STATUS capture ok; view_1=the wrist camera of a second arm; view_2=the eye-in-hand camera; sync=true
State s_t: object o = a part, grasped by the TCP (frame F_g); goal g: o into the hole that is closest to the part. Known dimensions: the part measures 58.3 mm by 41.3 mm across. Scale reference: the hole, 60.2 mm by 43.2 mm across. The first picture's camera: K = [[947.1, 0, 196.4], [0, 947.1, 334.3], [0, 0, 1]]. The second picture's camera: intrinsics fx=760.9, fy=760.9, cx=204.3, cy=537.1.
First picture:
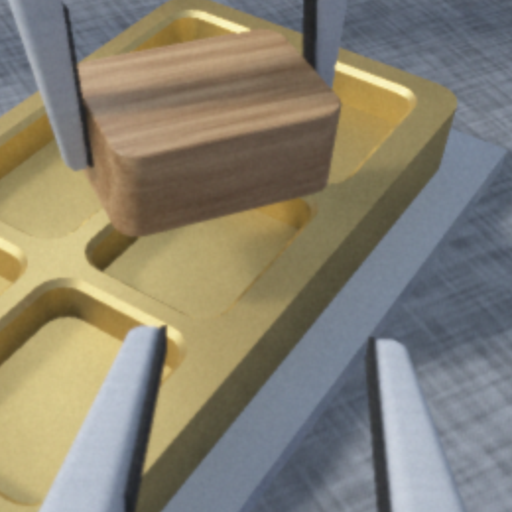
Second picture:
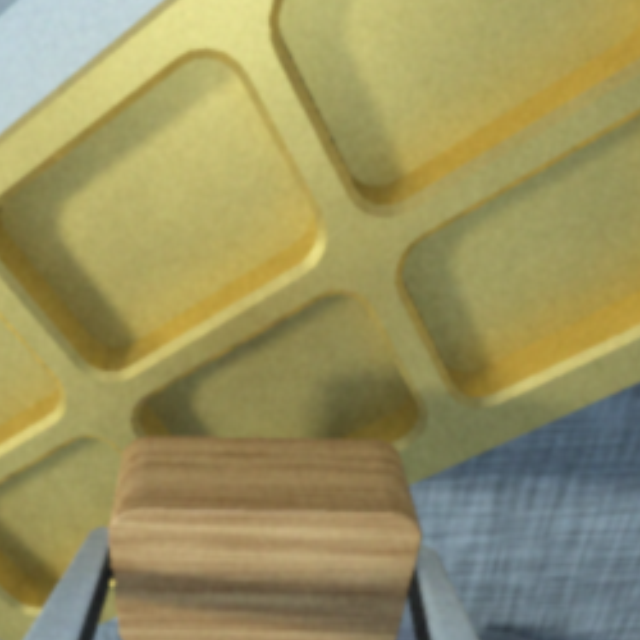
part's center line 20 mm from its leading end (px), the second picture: (260, 578)
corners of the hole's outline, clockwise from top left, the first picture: (79, 255), (200, 149), (321, 201), (211, 322)
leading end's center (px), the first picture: (200, 166)
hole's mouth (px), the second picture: (278, 422)
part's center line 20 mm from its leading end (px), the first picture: (203, 100)
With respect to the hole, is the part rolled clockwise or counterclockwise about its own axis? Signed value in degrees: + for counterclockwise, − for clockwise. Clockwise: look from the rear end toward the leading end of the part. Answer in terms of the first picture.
-33
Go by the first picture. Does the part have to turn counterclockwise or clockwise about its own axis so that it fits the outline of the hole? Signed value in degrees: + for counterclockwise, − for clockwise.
33
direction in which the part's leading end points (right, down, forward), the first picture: [-0.04, 0.67, 0.74]
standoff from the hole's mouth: 27.6 mm
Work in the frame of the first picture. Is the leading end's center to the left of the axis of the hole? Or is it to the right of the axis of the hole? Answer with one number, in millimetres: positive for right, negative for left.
-2.2
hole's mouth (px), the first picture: (205, 227)
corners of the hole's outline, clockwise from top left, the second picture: (125, 414), (351, 284), (430, 429), (221, 528)
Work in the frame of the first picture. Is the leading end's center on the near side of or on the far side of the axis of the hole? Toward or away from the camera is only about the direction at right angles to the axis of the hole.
near side
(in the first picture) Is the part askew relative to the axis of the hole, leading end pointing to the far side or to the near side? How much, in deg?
0°
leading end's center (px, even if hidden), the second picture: (257, 514)
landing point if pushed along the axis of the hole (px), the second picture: (254, 442)
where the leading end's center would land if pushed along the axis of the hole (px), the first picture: (196, 245)
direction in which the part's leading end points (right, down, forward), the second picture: [0.03, -0.67, 0.74]
